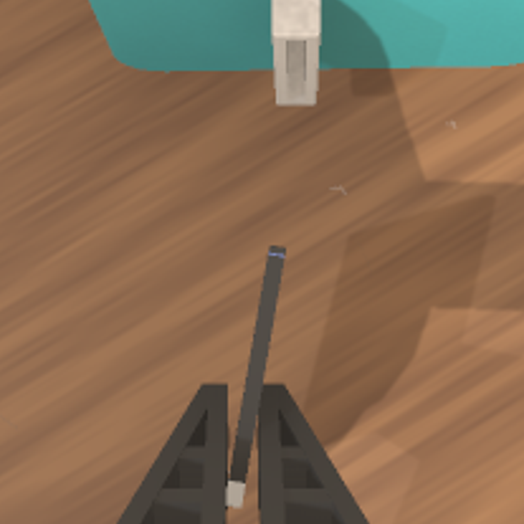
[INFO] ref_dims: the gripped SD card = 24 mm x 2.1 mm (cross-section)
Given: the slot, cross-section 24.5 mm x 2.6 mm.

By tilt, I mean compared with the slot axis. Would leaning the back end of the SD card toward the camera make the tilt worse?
No

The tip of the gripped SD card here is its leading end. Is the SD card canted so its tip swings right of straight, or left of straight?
Right

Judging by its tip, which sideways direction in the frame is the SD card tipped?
Right

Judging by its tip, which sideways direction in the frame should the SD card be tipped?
Left

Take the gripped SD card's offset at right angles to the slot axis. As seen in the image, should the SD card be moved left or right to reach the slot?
Right

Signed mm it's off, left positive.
2.9 mm

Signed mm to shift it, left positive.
-2.9 mm

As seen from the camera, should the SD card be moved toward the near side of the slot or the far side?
near

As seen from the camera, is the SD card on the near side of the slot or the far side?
far
